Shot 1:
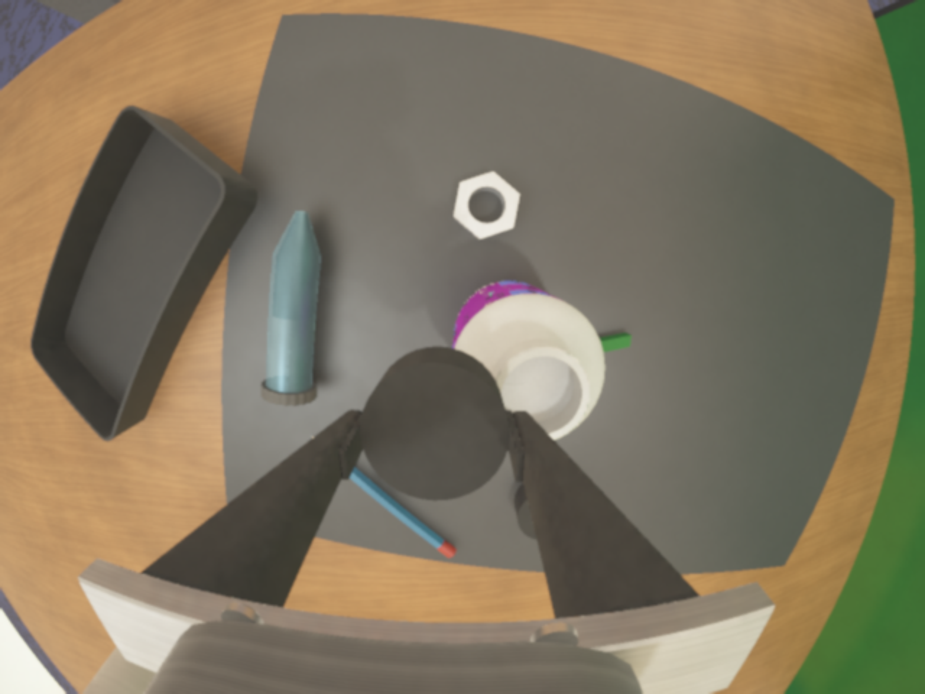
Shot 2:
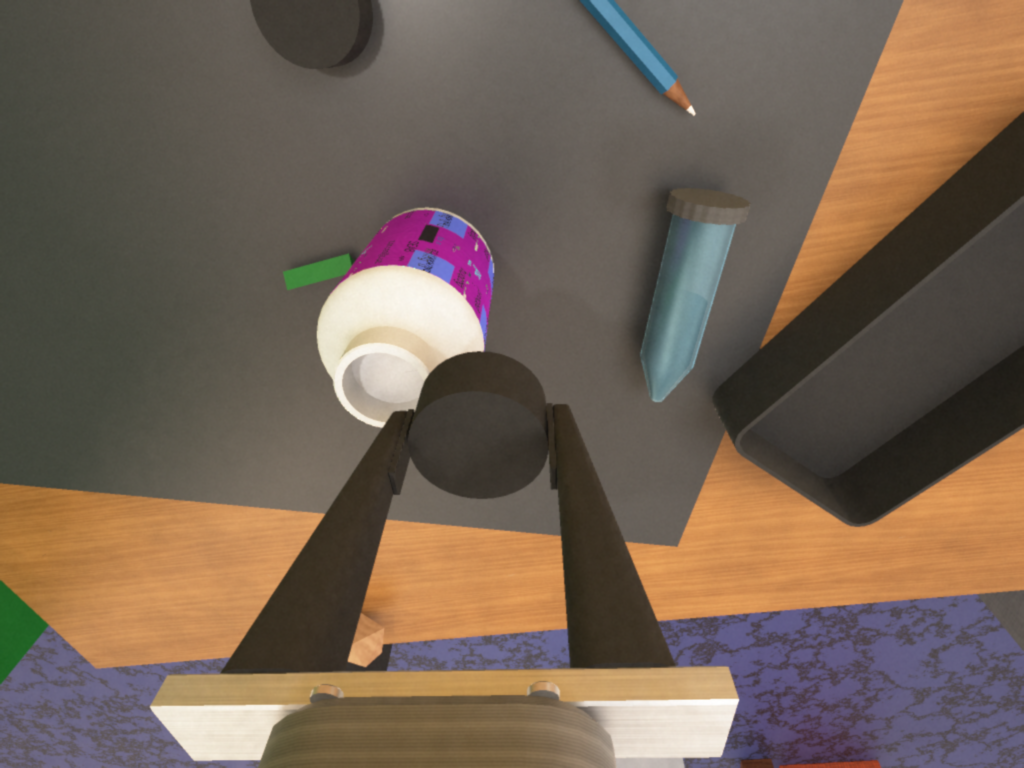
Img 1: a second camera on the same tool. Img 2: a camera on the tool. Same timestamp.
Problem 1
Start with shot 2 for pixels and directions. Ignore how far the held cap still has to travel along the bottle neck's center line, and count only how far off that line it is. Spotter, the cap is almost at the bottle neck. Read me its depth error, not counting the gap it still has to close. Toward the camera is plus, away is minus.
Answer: +12.0 mm
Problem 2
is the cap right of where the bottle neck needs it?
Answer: yes
